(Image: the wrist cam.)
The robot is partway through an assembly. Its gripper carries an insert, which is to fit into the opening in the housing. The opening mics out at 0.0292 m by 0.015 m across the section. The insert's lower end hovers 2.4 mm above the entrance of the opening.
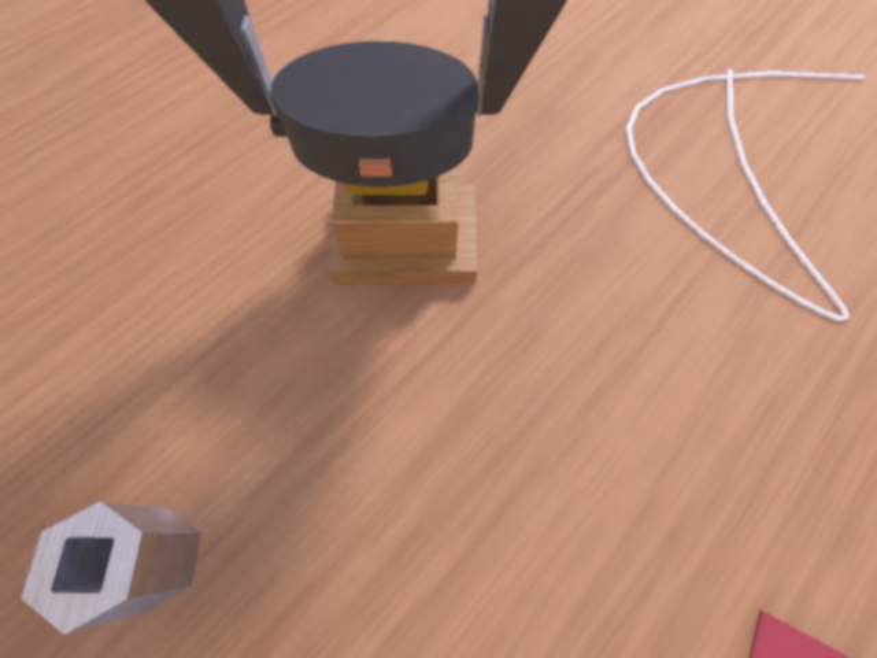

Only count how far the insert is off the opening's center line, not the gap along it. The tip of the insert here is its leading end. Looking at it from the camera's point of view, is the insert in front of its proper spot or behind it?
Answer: behind

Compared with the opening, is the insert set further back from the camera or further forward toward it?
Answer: Further back

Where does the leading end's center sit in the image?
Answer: [387, 179]

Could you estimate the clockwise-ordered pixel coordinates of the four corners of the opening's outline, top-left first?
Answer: [356, 170], [436, 170], [436, 204], [353, 204]

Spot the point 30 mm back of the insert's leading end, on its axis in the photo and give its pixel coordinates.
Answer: [378, 110]

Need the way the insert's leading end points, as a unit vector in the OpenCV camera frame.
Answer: [0.00, 0.40, 0.92]

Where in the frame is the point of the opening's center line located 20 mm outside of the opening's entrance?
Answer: [390, 144]

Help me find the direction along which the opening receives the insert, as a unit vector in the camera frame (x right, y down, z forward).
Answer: [0.00, 0.40, 0.92]

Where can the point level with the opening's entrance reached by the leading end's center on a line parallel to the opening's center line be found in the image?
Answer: [388, 184]
